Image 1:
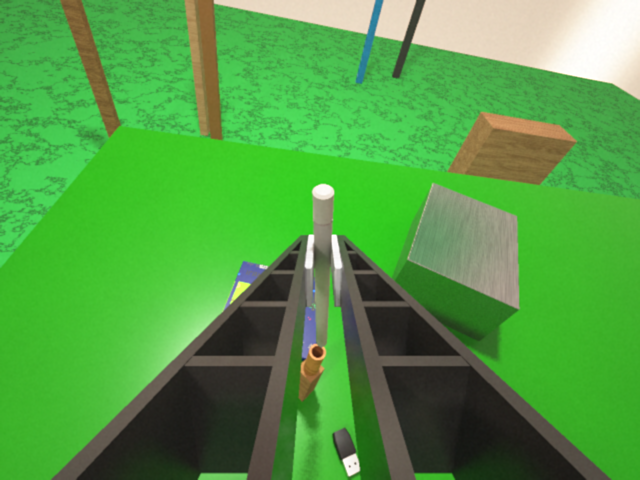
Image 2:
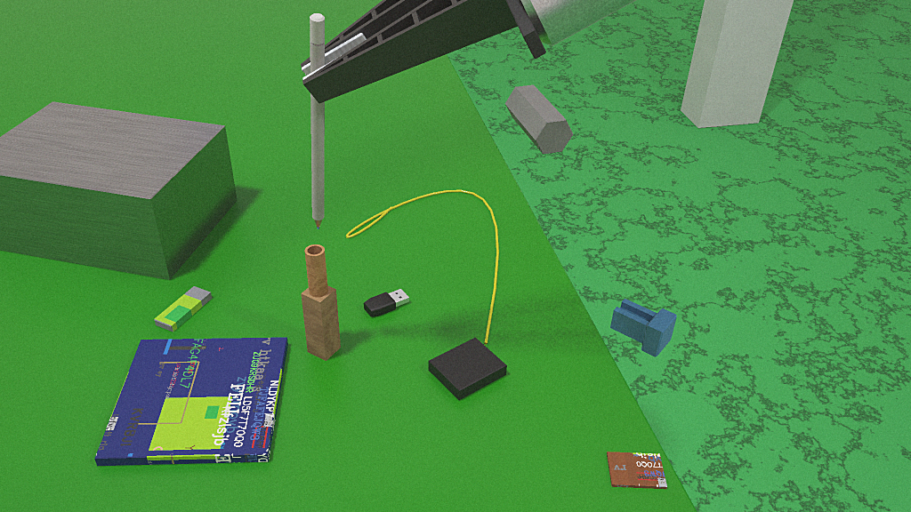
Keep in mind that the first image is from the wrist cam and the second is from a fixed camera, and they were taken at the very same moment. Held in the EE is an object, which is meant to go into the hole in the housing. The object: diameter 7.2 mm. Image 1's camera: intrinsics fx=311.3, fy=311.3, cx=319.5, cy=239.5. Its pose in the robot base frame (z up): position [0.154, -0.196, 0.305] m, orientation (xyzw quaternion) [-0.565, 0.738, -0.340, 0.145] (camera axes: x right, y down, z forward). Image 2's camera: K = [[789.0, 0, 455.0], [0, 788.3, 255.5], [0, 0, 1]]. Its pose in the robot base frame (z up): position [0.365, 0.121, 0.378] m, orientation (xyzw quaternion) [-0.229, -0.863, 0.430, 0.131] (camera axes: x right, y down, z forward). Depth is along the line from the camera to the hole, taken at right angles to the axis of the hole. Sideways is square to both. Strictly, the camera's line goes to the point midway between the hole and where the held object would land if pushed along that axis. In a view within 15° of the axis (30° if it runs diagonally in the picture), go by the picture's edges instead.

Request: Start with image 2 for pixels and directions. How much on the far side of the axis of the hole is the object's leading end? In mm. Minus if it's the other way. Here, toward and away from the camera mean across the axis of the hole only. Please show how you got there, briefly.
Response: Image 2: lower end at (318, 228), hole at (314, 250)
Image 1: lower end at (321, 347), hole at (317, 351)
Let g be the gap along the axis, d the offset away from image 2's camera, and s the offset to the right in image 2
s ≈ 3.4 mm
In image 2 it looks 12.7 mm out along the axis: 0.81 g + 0.59 d = 12.7
In image 1 it looks 1.4 mm across the axis (right is positive): 0.94 d + 0.35 s = 1.4
Solving: g = 15.5 mm, d = 0.2 mm
Final answer: 0.2
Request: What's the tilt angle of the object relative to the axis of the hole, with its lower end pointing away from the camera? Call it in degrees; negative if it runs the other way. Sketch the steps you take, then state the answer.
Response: Lower end at (318, 228)
50 mm back along its center line: (317, 165)
If it were straight, that would be at (311, 157)
The difference has a component of 7.4 px towards the camera
At about 0.87 px/mm, that's 7.4 / 0.87 = 8.5 mm
Its rear end leans asin(8.5 / 50) = 10° that way, so its lower end points away from the camera
Final answer: 10
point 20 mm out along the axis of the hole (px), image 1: (322, 340)
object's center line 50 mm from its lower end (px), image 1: (321, 315)
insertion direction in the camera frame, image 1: [-0.17, 0.67, 0.73]
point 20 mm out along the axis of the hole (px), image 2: (312, 223)
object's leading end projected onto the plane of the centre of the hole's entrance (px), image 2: (320, 249)
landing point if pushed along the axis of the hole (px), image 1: (317, 356)
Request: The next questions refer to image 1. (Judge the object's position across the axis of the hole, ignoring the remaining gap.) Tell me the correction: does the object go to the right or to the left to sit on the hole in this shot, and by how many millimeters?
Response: To the left, 1.5 millimeters
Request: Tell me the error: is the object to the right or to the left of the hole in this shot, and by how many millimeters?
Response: To the right, 1.5 millimeters
